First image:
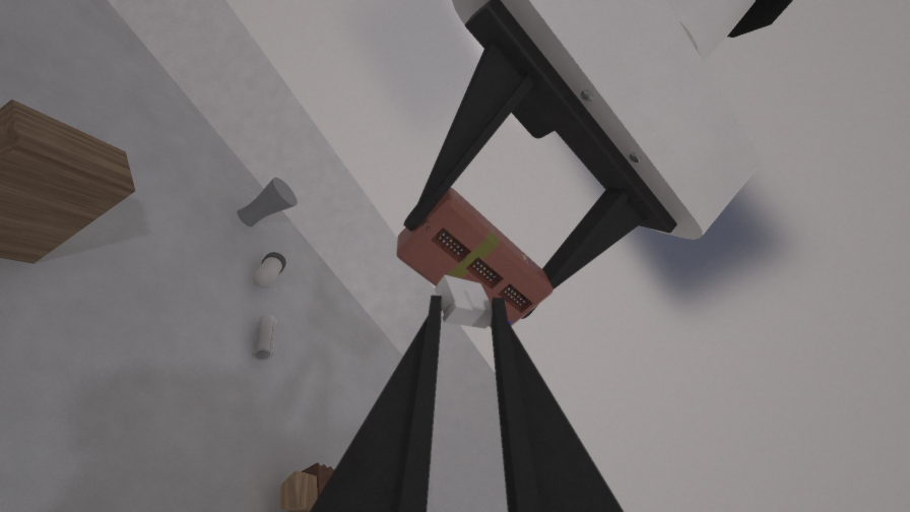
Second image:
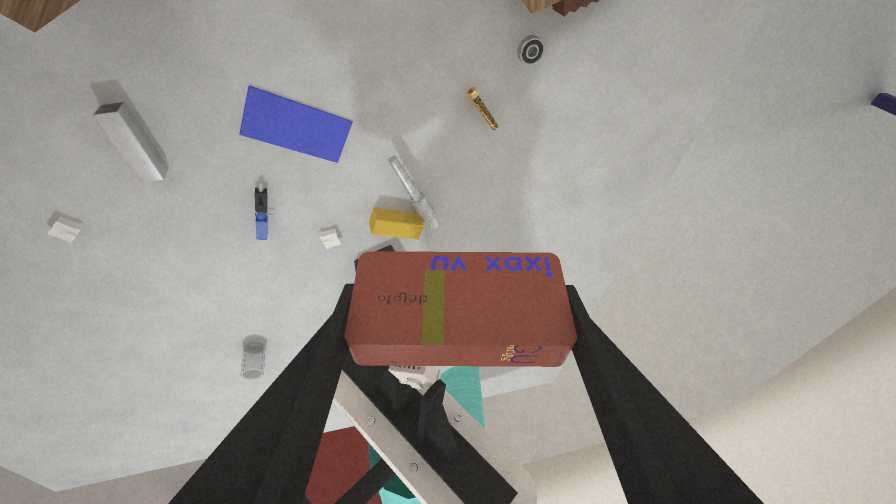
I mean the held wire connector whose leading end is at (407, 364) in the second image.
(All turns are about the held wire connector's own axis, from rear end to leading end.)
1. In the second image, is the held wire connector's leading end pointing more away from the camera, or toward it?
Toward
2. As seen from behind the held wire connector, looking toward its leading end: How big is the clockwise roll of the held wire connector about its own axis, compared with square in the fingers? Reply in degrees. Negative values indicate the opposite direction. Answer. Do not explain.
31.9
